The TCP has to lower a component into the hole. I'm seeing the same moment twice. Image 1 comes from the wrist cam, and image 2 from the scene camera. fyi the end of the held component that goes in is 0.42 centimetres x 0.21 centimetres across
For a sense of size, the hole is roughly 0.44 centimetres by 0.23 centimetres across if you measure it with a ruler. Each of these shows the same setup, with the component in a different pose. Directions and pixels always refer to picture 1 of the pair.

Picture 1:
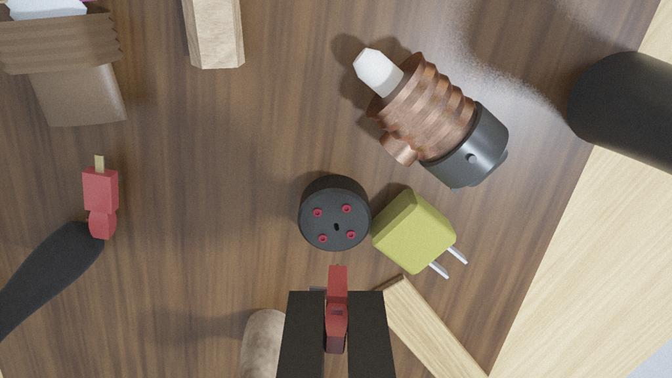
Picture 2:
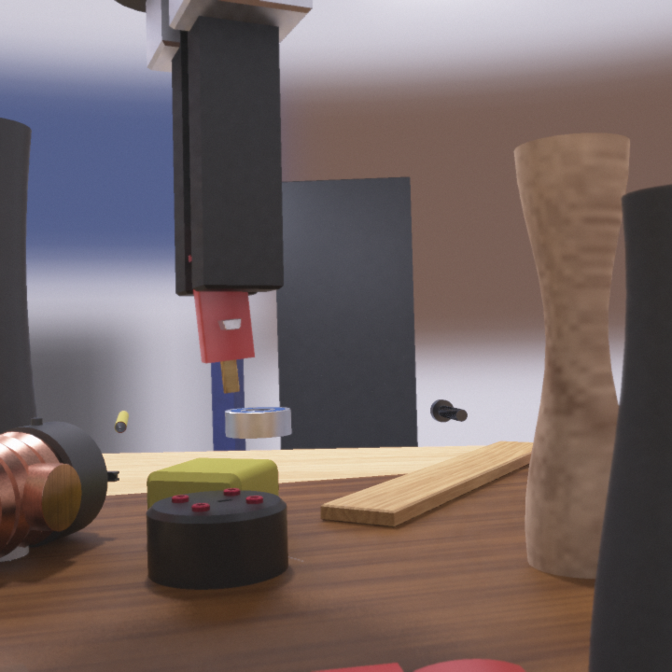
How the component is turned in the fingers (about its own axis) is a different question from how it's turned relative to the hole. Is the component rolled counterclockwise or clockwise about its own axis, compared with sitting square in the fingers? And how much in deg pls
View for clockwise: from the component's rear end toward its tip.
Clockwise, 4°

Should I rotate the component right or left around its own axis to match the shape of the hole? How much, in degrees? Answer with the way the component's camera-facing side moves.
Left, 13°

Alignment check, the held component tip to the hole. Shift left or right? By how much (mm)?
Left, 0.6 mm

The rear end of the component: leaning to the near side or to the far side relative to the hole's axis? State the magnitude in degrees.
Near side, 5°

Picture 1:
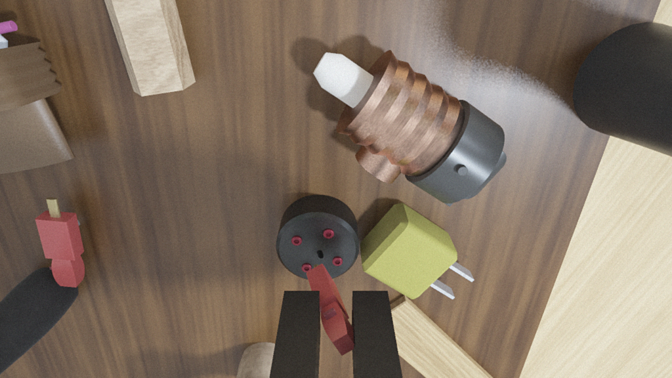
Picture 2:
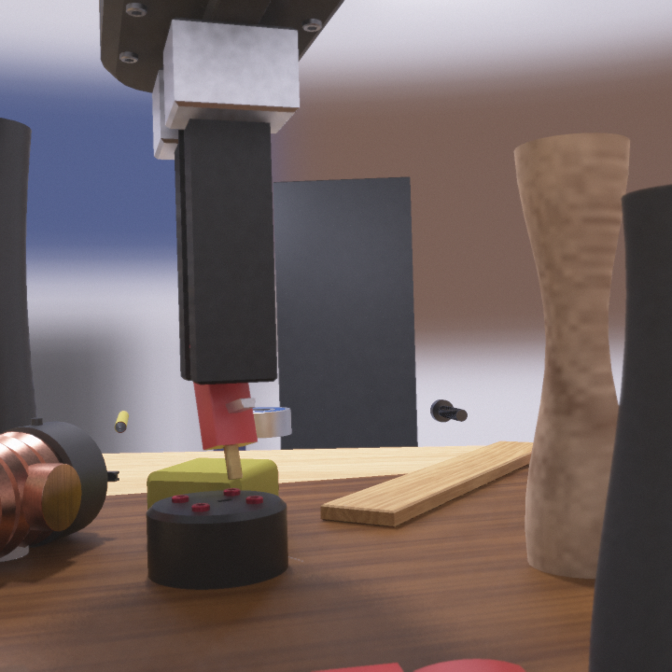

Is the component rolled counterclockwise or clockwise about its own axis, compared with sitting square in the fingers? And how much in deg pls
Counterclockwise, 26°

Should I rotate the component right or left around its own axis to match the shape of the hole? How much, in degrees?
Right, 11°

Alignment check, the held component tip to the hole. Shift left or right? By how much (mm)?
Right, 0.9 mm

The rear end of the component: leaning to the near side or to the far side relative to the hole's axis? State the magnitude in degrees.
Near side, 6°

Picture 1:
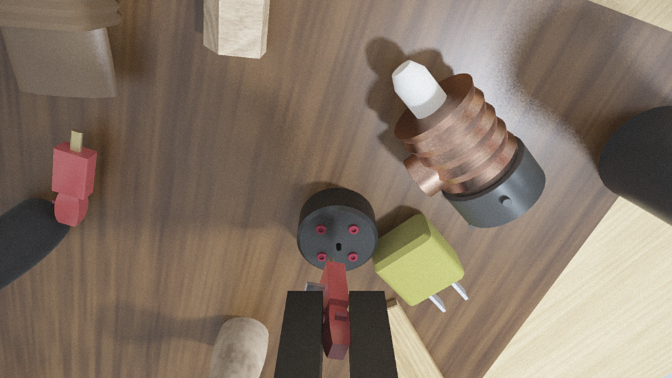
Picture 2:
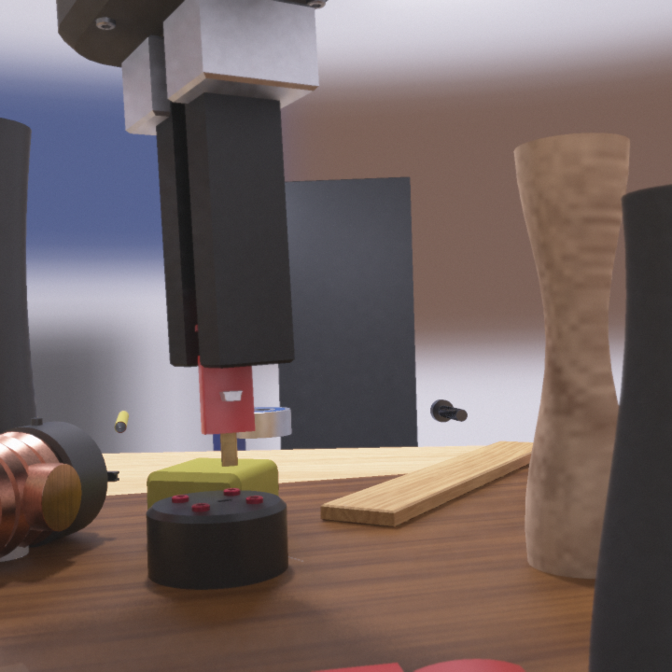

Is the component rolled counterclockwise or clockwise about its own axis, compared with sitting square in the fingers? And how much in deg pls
Clockwise, 15°

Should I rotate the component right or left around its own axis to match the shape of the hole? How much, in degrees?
Left, 15°

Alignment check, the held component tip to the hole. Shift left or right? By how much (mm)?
Right, 3.4 mm

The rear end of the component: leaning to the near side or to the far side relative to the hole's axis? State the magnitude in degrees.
0°
